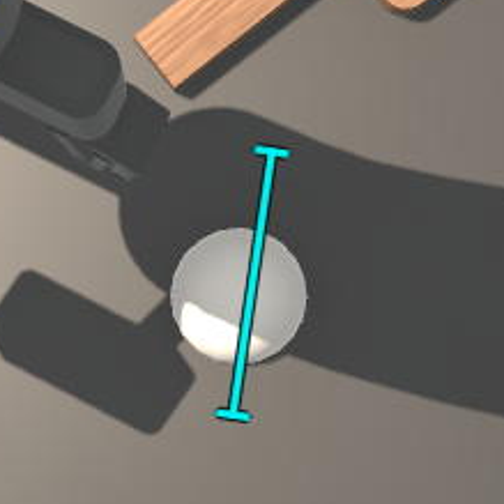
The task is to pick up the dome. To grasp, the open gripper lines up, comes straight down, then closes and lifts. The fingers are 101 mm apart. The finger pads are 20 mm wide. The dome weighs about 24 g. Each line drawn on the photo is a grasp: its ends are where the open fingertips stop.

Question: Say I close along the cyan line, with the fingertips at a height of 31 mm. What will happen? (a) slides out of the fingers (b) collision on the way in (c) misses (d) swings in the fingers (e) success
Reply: c
